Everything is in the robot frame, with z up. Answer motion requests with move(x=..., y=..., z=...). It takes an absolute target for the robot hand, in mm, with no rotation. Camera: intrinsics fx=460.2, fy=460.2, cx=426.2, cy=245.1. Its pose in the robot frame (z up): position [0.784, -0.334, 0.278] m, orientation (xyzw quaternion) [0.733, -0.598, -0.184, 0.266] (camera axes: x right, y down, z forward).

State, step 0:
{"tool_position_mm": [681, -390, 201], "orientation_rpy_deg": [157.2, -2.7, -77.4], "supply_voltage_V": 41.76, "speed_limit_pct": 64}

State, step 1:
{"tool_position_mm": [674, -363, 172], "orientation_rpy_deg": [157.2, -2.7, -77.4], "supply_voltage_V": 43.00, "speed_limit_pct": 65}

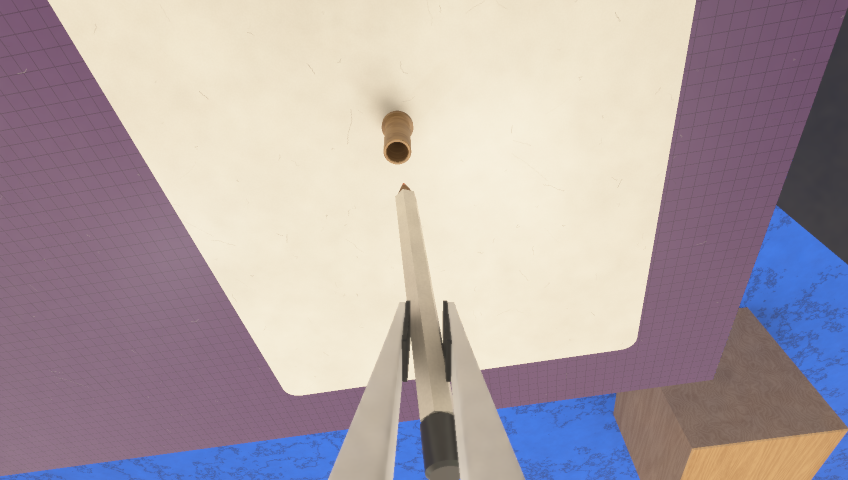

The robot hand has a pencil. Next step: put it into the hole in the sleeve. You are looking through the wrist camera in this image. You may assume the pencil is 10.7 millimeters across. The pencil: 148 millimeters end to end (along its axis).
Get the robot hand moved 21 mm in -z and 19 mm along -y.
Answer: move(x=674, y=-382, z=151)
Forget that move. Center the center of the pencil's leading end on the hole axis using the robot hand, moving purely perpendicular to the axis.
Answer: move(x=672, y=-360, z=172)
